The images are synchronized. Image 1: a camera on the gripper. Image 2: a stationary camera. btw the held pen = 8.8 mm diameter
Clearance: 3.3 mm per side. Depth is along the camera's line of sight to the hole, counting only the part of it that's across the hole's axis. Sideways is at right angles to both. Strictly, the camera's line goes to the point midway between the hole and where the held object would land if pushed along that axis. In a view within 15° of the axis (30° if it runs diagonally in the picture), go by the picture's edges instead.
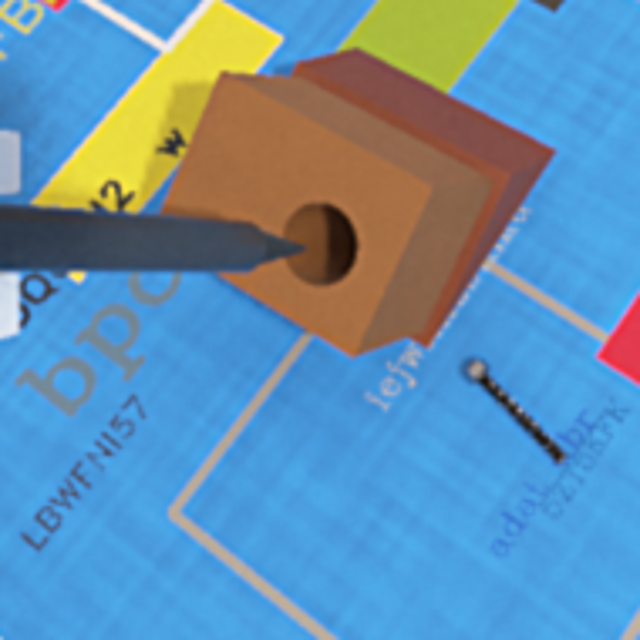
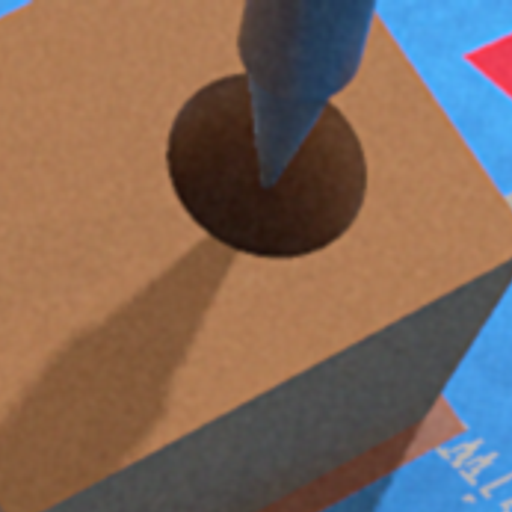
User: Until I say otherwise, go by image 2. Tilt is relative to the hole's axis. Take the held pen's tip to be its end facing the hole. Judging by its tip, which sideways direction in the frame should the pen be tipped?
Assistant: Left

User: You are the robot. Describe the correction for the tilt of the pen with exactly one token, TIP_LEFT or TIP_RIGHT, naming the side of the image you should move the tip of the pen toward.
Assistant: TIP_LEFT

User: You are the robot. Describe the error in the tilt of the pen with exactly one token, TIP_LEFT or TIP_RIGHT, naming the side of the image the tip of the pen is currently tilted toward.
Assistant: TIP_RIGHT

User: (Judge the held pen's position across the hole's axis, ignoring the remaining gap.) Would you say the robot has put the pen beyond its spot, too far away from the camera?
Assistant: No
